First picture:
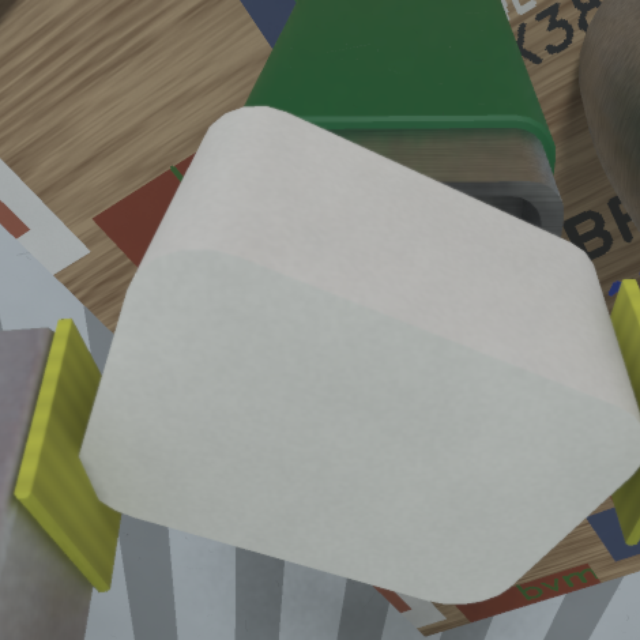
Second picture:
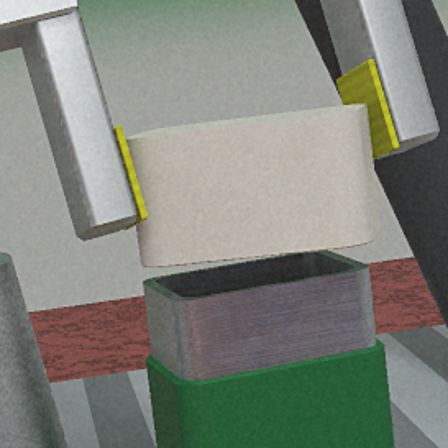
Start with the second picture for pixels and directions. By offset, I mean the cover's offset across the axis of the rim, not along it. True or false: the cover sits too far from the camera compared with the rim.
False
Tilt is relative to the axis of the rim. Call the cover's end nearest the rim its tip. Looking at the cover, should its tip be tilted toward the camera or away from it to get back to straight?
away
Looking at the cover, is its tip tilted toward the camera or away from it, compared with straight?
toward
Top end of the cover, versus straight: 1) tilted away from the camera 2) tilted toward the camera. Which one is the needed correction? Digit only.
2
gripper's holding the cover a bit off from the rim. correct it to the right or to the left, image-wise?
to the left
